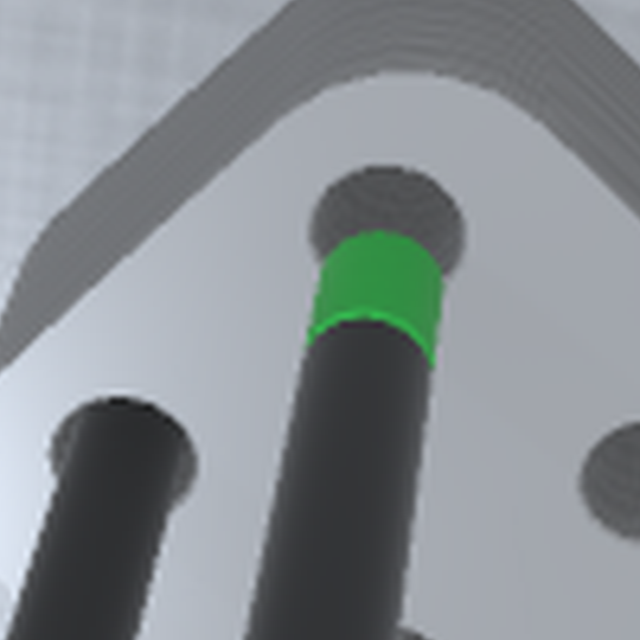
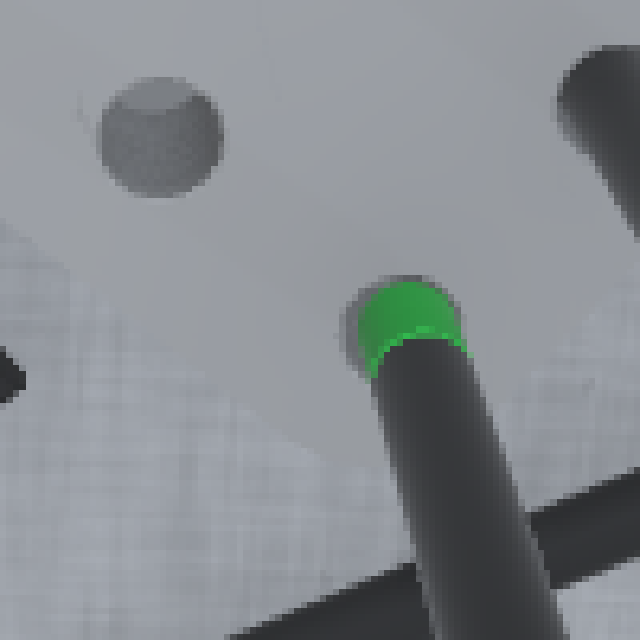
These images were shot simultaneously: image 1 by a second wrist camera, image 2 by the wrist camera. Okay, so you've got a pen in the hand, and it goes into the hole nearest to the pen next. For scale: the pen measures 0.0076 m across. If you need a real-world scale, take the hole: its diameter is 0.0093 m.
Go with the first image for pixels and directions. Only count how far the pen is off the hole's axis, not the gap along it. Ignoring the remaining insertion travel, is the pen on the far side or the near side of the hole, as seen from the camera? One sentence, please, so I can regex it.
It is on the far side.

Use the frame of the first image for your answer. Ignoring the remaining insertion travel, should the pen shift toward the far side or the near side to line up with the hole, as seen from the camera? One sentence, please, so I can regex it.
It should shift toward the near side.

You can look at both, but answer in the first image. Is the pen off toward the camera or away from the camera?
away from the camera
